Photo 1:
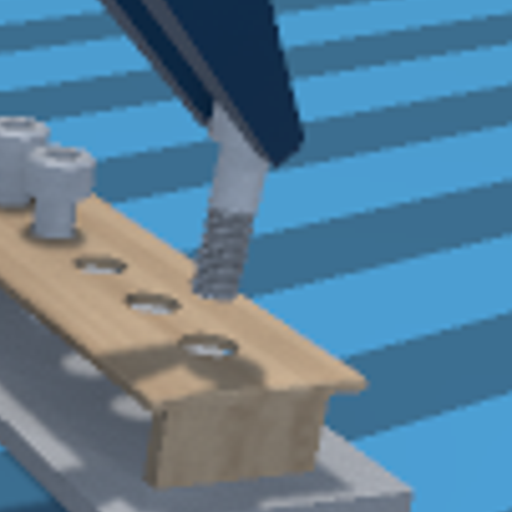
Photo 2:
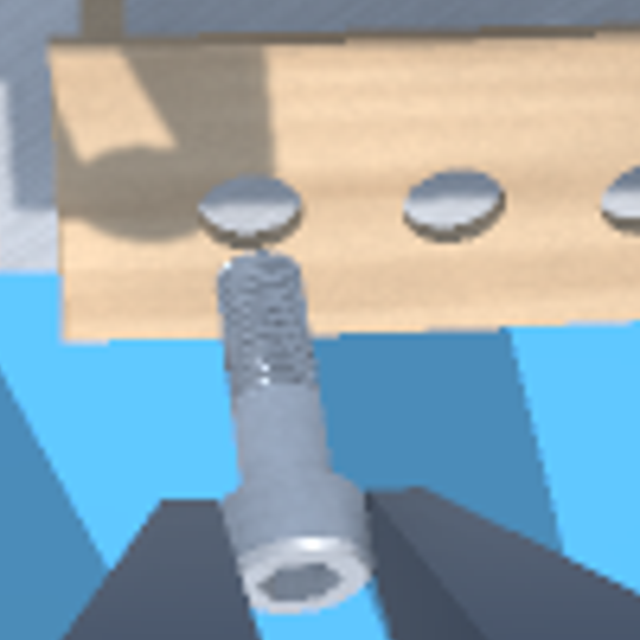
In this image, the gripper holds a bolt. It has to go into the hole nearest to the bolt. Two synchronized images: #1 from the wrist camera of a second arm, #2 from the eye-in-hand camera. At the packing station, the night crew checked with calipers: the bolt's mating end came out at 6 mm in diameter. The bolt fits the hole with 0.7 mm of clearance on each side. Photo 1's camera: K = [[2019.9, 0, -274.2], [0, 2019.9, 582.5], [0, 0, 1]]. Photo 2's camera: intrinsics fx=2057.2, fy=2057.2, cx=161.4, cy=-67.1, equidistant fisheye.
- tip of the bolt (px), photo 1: [212, 294]
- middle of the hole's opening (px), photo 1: [208, 344]
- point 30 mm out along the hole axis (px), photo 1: [249, 101]
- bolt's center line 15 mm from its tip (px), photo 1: [241, 171]
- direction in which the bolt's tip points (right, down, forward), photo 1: [-0.13, 0.90, 0.41]
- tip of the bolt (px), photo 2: [257, 275]
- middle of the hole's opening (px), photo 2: [251, 213]
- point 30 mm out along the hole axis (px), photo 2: [282, 565]
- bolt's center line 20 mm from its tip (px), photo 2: [293, 531]
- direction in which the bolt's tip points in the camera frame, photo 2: [-0.08, -0.69, 0.72]
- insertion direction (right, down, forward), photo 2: [-0.03, -0.61, 0.79]
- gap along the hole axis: 7 mm
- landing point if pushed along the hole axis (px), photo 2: [251, 206]
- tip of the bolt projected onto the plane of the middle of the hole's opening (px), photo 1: [204, 344]
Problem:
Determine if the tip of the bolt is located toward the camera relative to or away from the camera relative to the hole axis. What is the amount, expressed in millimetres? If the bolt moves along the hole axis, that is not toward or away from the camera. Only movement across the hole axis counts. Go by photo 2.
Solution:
toward, 1 mm
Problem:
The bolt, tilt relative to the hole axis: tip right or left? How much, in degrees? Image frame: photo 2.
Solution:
left, 2°
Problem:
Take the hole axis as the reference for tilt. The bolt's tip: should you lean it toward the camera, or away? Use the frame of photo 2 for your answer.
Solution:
away
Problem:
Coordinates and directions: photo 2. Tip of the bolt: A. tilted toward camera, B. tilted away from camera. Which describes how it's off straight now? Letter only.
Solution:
A
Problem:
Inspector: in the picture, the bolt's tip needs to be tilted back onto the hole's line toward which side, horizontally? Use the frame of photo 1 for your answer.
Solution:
Right
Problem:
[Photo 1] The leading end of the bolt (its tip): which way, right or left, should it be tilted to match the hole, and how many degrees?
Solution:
Right, 4°
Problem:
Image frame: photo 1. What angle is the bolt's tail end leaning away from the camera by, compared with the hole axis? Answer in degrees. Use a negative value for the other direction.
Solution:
6
